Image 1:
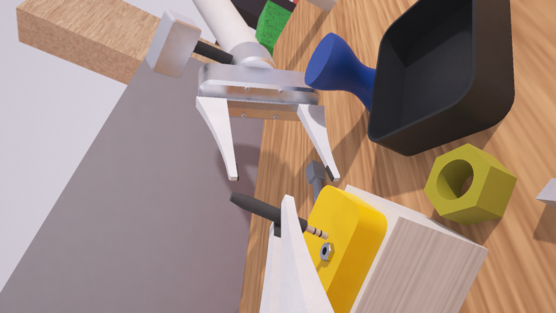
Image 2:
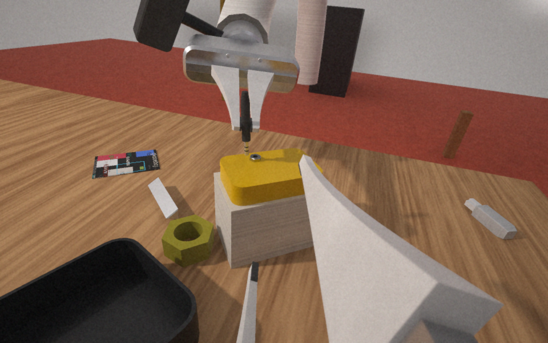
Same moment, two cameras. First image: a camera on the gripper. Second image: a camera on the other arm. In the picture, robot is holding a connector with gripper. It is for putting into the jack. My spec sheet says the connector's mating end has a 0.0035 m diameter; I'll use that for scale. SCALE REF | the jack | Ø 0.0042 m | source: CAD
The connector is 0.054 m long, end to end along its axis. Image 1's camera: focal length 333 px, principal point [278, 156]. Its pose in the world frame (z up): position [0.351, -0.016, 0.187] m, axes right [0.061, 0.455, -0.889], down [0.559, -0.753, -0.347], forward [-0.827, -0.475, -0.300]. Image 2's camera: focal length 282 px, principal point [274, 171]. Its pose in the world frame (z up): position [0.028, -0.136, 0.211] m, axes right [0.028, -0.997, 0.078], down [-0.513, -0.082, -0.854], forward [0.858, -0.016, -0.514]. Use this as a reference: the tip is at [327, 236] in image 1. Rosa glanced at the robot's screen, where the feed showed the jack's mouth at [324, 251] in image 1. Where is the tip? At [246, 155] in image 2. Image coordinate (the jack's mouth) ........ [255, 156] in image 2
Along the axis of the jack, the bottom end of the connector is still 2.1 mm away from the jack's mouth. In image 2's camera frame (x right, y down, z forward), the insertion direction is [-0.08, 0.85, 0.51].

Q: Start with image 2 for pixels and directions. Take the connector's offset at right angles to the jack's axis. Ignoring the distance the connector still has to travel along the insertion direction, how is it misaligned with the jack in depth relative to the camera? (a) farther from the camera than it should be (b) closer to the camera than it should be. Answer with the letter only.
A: b

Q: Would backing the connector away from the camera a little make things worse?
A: No

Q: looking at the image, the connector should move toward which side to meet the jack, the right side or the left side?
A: the right side

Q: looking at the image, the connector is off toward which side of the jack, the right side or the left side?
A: the left side

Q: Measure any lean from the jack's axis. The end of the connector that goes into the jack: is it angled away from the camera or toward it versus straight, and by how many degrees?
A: Away from the camera, 3.5°

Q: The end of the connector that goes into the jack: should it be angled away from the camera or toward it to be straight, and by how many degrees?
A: Toward the camera, 3.5°

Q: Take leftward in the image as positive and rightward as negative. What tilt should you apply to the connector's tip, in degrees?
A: 2.9°

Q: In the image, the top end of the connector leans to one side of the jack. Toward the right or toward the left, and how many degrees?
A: Toward the left, 2.9°
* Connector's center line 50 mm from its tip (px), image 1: [238, 199]
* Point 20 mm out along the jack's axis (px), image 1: [290, 240]
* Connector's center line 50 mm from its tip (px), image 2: [245, 96]
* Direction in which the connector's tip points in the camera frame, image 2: [-0.03, 0.82, 0.57]
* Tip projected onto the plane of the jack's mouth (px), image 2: [246, 157]
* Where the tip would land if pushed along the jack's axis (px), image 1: [330, 237]

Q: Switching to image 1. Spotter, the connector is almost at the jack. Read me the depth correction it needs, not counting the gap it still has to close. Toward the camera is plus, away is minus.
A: -3 mm

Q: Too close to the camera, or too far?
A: Too close.
